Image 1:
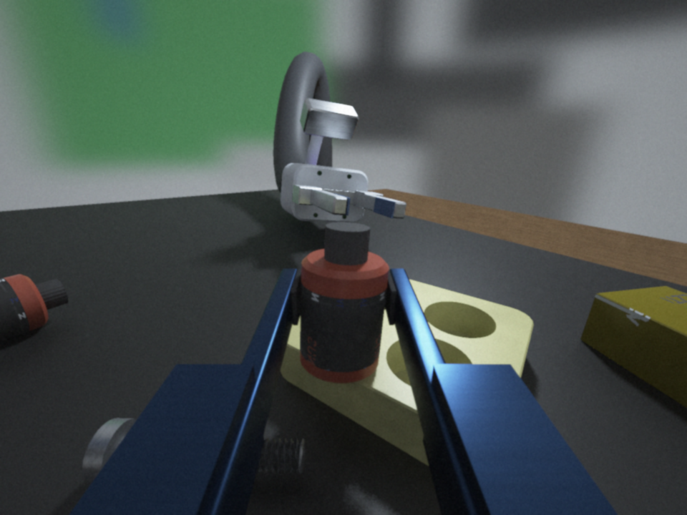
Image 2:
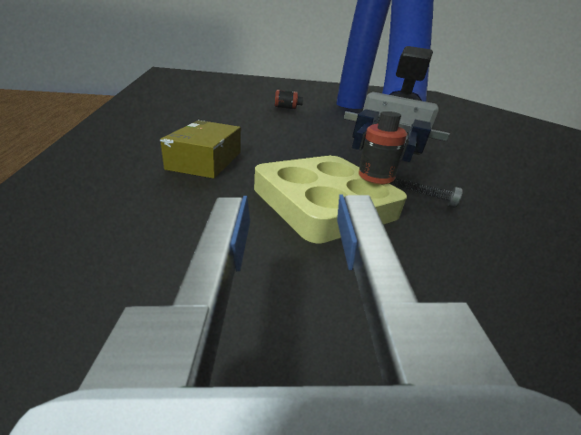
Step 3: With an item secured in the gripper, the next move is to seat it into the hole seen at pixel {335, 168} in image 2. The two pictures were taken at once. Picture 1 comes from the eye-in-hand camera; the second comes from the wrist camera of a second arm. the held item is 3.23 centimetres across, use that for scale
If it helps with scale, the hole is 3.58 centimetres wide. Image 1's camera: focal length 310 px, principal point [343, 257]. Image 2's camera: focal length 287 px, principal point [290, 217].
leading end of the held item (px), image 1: [339, 360]
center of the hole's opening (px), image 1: [429, 361]
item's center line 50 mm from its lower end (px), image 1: [346, 242]
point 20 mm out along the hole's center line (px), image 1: [435, 320]
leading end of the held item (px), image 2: [375, 177]
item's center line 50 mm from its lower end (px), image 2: [389, 121]
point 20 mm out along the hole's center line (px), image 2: [339, 148]
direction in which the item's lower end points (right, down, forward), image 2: [-0.05, 0.83, 0.56]
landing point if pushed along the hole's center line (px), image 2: [375, 178]
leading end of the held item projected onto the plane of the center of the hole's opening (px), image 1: [339, 362]

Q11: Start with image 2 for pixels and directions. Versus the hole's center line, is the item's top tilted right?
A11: no

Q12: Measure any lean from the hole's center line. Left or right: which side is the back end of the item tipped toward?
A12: Left

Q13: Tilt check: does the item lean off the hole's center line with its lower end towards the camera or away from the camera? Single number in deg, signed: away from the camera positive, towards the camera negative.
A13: +3

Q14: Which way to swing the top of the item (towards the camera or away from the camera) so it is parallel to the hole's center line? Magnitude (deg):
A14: away, 3 degrees

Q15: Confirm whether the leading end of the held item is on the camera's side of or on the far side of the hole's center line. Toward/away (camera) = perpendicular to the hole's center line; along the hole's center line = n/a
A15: camera's side

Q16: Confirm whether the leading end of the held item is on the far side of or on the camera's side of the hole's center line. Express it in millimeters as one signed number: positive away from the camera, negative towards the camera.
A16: -2.9

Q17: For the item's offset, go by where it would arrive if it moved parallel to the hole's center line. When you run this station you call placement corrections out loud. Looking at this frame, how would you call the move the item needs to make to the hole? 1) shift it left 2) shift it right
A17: 1

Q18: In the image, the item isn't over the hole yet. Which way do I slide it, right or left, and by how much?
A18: Left, 37.6 mm

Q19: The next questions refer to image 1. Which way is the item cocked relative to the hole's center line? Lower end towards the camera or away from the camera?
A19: towards

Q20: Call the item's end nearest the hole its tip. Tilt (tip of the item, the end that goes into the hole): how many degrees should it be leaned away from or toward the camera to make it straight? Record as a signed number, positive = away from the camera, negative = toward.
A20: 4°
